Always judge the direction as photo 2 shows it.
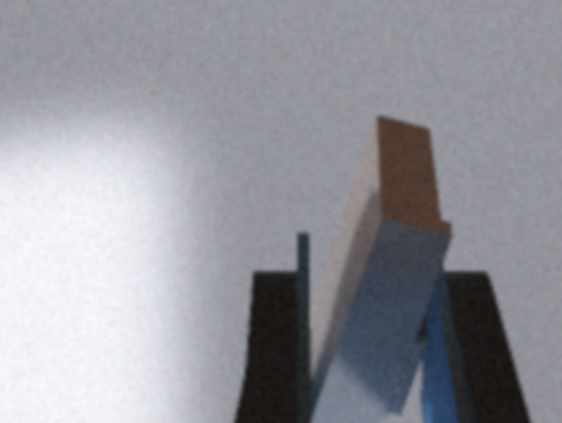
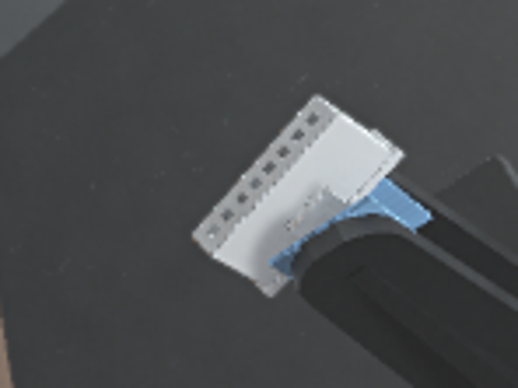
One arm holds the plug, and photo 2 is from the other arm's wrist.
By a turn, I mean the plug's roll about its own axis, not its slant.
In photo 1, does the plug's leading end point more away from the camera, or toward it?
away

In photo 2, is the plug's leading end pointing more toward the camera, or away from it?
toward

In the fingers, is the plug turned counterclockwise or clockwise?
counterclockwise
